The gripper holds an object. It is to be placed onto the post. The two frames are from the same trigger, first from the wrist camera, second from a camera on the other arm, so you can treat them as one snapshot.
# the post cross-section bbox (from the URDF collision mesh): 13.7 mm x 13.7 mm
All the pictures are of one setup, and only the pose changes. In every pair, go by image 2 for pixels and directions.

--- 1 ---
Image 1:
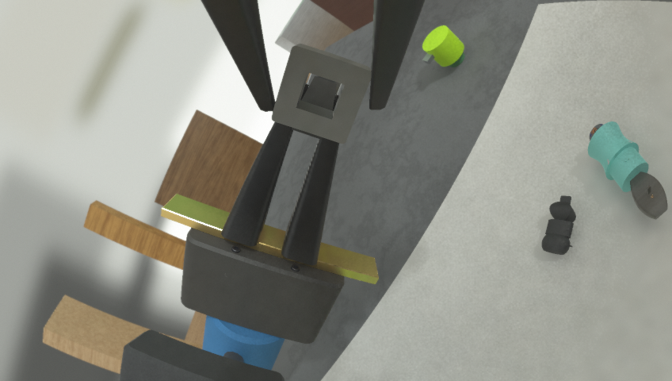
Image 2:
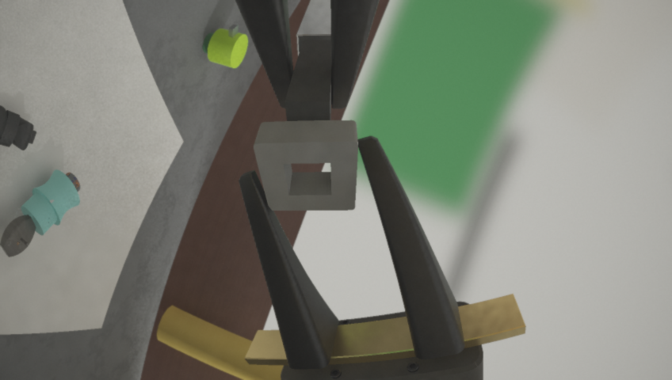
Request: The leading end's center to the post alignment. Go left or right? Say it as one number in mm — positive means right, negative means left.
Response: -2.3

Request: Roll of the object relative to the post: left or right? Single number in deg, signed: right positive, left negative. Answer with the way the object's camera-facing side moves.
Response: -1

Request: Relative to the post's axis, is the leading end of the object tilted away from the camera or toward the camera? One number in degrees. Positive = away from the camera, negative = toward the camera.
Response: 0

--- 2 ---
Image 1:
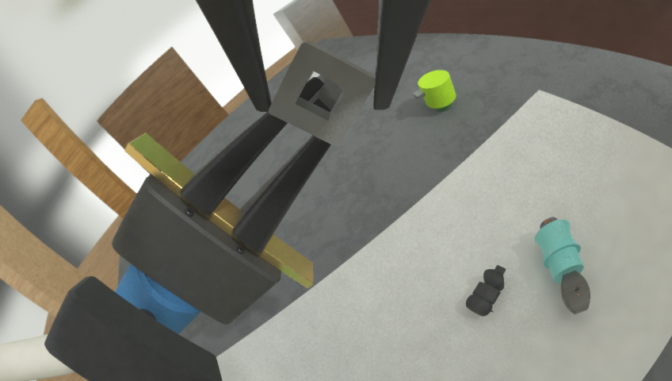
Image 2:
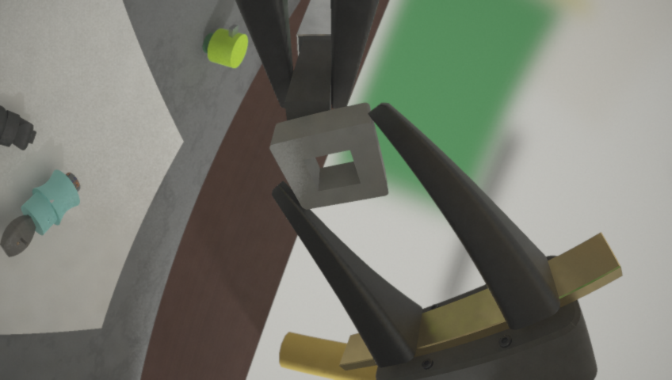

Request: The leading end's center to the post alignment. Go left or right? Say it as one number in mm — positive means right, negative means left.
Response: -9.0

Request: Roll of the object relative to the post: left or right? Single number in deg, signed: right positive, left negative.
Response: -16

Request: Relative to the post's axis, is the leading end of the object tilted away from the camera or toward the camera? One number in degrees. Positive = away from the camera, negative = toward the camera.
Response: 0

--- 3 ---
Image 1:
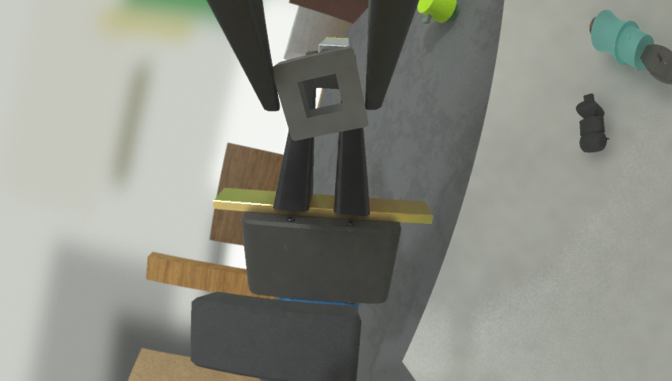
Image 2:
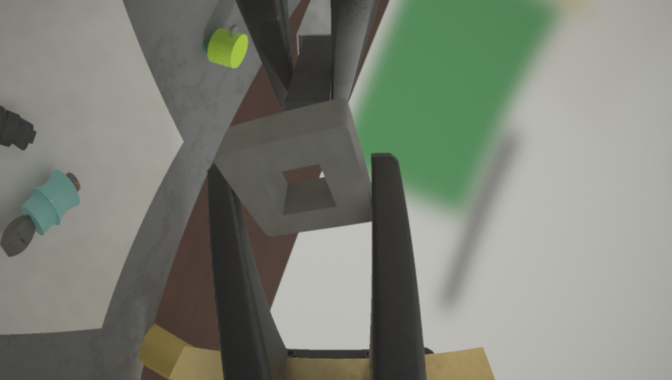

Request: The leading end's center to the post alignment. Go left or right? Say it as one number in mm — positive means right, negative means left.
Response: -0.2

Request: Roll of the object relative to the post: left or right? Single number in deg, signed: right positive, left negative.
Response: -16

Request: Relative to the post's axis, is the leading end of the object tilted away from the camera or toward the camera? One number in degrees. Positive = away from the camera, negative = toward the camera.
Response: 0

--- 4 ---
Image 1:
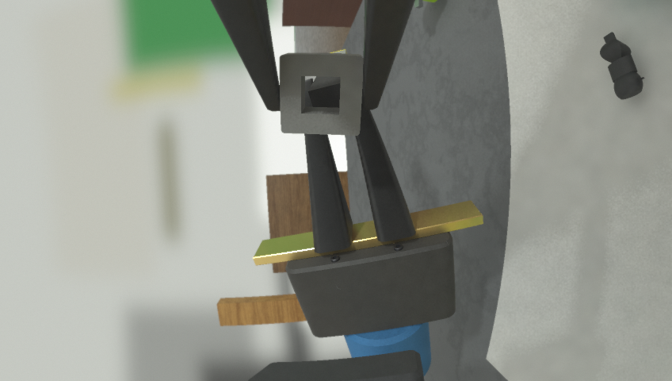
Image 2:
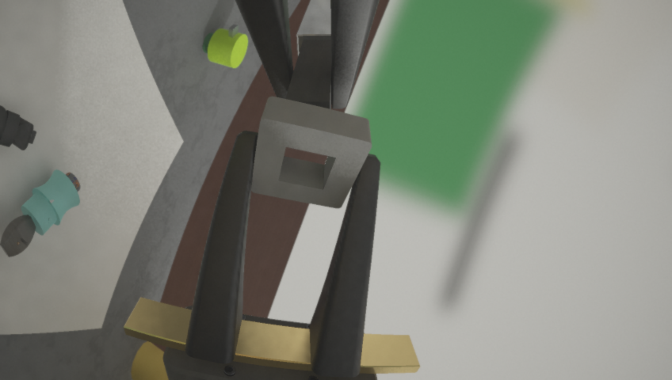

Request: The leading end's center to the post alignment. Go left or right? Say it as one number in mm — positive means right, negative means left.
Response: -1.2

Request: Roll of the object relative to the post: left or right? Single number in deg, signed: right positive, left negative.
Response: 16

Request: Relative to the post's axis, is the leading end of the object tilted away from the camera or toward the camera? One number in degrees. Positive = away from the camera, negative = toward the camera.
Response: -2

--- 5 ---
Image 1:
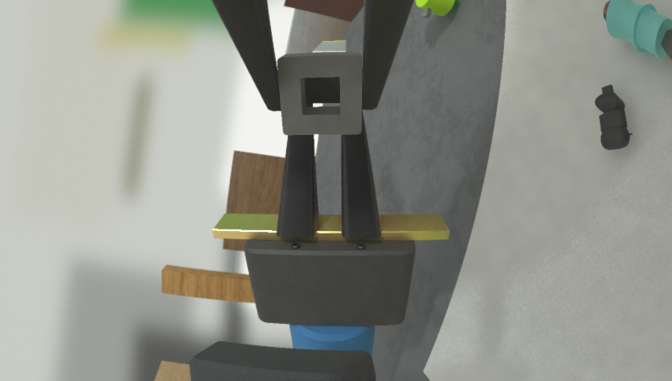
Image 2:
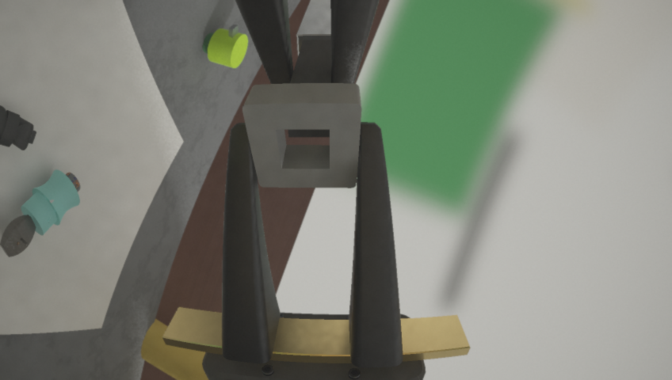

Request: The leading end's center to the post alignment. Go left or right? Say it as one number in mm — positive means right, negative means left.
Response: 0.0

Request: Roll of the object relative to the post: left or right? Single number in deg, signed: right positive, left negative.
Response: 0

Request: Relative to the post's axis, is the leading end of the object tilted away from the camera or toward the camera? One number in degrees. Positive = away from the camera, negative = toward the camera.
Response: 0
